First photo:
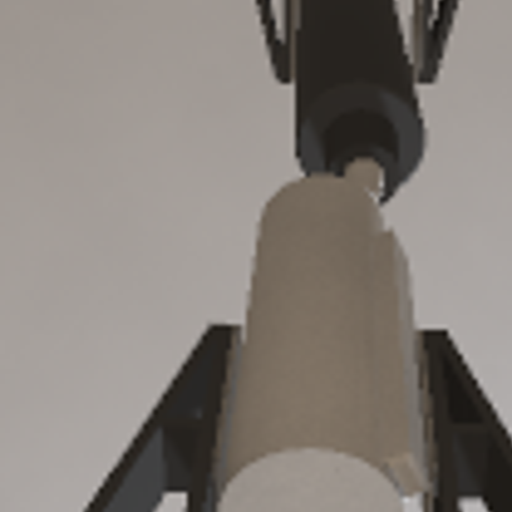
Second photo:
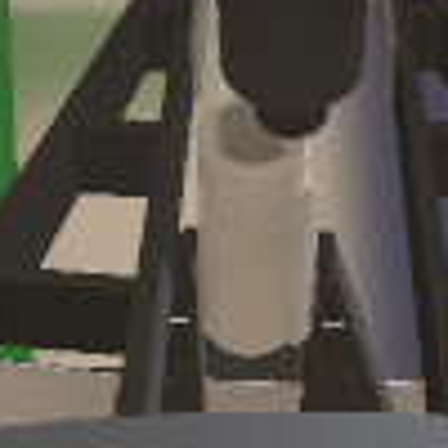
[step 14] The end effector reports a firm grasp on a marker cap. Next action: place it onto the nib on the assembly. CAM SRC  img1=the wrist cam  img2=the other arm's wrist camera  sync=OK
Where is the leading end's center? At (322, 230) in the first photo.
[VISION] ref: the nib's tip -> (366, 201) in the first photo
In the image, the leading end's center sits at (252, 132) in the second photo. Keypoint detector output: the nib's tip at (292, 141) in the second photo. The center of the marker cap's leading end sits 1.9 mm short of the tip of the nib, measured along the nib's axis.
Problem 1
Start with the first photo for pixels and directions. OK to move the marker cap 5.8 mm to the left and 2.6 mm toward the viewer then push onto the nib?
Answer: Not yet. That move goes the wrong way. Shift the marker cap 5.8 mm to the right and 2.6 mm toward the viewer. Then slide it straight on.
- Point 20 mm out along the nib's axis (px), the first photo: (375, 287)
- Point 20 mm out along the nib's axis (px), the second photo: (292, 219)
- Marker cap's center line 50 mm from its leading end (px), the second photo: (249, 309)
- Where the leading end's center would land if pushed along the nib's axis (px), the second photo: (252, 123)
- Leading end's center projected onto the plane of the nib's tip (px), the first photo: (321, 222)
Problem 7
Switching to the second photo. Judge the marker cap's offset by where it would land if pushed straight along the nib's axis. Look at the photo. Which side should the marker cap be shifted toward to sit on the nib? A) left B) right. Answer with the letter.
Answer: B
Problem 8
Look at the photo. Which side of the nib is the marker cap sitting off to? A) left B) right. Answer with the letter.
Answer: A
